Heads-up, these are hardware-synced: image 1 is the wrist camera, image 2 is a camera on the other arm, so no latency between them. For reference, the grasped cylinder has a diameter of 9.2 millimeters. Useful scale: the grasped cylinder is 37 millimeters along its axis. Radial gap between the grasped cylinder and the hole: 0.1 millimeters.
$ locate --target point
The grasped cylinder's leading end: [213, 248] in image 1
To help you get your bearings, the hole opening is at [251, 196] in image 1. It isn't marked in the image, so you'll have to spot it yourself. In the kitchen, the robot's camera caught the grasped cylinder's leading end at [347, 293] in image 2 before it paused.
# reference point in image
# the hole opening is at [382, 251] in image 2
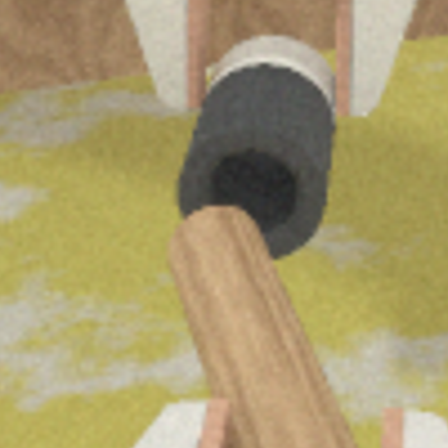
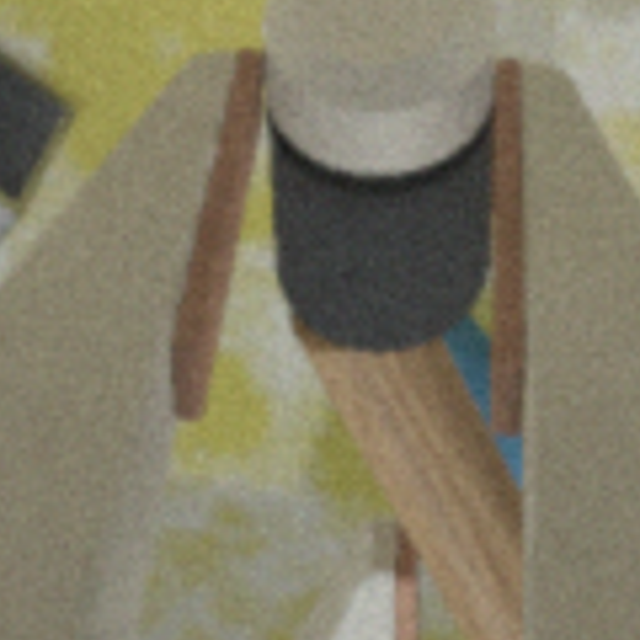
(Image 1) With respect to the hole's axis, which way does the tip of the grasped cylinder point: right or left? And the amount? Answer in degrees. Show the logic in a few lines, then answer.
Tip at [213, 248]
20 mm back along its center line: [263, 376]
If it were straight, that would be at [178, 386]
The difference has a component of 81.0 px right
At about 12.0 px/mm, that's 81.0 / 12.0 = 6.8 mm
Its rear end leans asin(6.8 / 20) = 20° that way, so its tip points left
Answer: Left, 20°
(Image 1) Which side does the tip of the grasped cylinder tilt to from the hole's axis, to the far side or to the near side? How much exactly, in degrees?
Far side, 6°
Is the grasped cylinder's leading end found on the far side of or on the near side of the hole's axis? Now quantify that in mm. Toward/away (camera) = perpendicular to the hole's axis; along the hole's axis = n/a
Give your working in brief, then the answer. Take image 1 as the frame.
Image 1: tip at [213, 248], hole at [251, 196]
Image 2: tip at [347, 293], hole at [382, 251]
Let g be the gap along the axis, d the offset away from image 1's camera, and s the offset to the right in image 1
s ≈ -2.4 mm
In image 1 it looks 5.4 mm out along the axis: 0.53 g + 0.85 d + 0.01 s = 5.4
In image 2 it looks 2.7 mm out along the axis: 0.61 g - 0.78 d - 0.1 s = 2.7
Solving: g = 6.8 mm, d = 2.2 mm
Answer: Far side, 2.2 mm
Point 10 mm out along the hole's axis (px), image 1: [238, 253]
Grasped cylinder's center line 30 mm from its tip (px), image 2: [482, 544]
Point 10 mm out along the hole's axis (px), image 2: [384, 345]
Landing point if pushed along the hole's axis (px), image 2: [345, 228]
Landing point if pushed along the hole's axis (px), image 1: [223, 209]
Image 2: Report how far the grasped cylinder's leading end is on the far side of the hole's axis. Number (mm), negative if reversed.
1.9
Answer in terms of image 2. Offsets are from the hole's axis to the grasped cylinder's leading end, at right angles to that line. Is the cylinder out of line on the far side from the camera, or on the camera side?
On the far side from the camera, 1.9 mm.
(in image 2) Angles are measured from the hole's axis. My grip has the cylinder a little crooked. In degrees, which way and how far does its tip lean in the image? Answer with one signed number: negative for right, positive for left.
20°
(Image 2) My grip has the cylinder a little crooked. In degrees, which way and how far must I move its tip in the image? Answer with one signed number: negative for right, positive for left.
-20°
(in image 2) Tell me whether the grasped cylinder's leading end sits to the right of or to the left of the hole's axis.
Left
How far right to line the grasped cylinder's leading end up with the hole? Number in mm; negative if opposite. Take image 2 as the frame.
2.7
